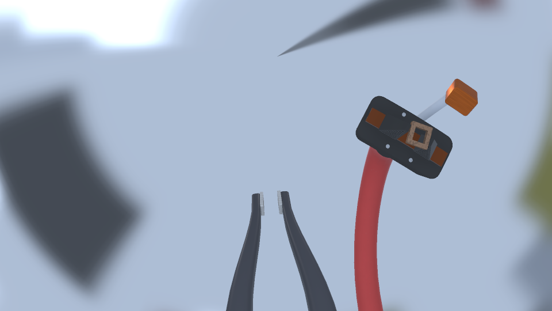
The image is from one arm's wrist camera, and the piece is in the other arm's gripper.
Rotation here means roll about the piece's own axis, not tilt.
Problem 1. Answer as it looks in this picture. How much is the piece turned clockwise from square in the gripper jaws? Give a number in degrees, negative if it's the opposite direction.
-11.6
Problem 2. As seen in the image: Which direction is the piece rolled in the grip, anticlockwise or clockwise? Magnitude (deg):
11.6° anticlockwise
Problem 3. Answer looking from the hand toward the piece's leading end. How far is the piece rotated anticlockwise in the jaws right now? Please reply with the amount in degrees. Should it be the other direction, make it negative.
-11.6
